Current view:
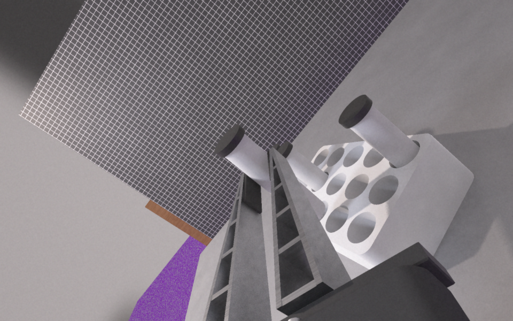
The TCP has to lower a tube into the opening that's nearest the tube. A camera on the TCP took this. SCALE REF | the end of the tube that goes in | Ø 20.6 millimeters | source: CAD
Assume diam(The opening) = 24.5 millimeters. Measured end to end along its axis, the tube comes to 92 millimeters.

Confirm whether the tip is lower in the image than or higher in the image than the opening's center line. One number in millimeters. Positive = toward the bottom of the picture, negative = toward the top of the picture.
6.2
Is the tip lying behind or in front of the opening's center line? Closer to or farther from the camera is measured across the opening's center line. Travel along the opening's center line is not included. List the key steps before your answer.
Tip at x=315, y=212, opening at x=336, y=218
Gap along the axis ≈ 15.6 mm
Pushed straight in, it lands at x=329, y=223
Its miss has a component of 2.8 px away from the viewer
Scale that way ≈ 0.69 px/mm
Offset = 2.8 / 0.69 = 4.1 mm
Final answer: Behind
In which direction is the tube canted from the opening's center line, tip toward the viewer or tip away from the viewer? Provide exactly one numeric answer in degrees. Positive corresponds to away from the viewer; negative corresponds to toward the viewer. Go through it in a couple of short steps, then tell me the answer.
If it were straight, the tube would be seen about 63° from end-on
It's seen about 53° from end-on
Its back end leans 63 - 53 = 10° toward the viewer, so its tip points away from the viewer
Final answer: 10
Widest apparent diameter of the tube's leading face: 24 px
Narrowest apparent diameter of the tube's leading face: 15 px
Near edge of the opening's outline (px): x=344, y=224
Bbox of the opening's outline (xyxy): [325, 205, 348, 232]
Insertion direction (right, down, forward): [0.79, 0.58, 0.21]
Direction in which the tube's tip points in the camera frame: [0.71, 0.60, 0.37]
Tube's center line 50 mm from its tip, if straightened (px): x=265, y=176
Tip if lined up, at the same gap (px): x=321, y=207
